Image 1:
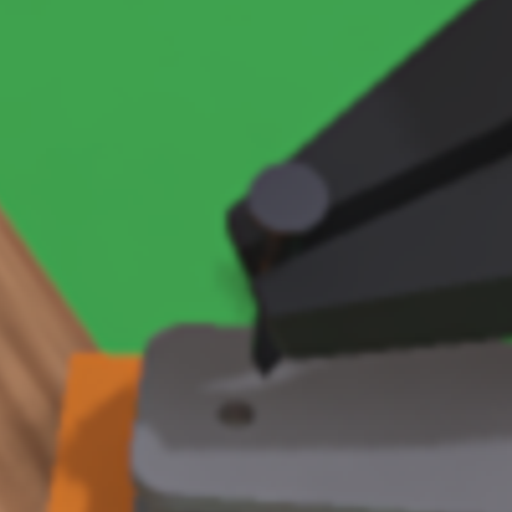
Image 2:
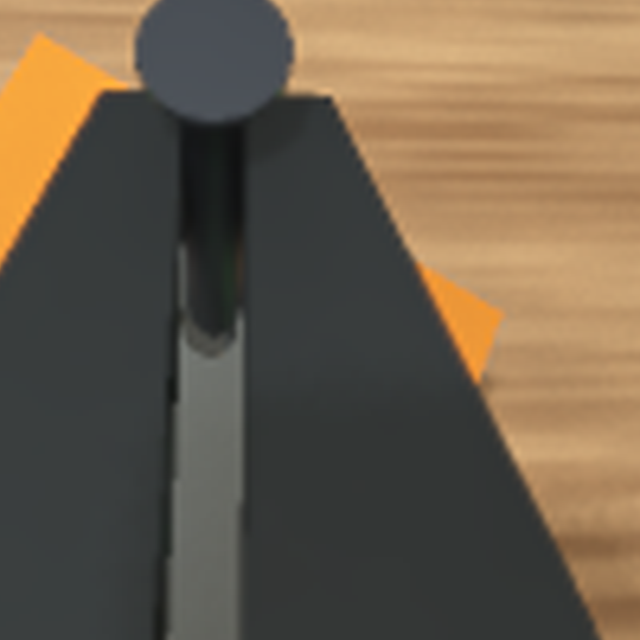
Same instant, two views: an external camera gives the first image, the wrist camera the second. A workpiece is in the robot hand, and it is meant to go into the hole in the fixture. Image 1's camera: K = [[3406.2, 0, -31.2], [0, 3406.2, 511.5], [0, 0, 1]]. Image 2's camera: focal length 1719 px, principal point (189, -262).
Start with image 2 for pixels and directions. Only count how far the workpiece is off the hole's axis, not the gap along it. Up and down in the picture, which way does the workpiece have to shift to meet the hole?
Up

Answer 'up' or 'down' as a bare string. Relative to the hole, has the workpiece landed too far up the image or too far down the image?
down

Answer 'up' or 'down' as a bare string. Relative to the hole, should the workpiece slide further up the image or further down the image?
up

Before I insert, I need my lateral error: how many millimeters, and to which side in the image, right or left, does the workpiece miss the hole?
2.1 mm, left

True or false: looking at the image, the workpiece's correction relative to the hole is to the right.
True

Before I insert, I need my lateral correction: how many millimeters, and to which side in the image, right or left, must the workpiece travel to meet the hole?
2.1 mm, right

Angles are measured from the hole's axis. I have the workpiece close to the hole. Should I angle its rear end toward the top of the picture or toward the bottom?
Bottom

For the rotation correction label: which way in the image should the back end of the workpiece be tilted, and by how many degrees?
Right, 16°
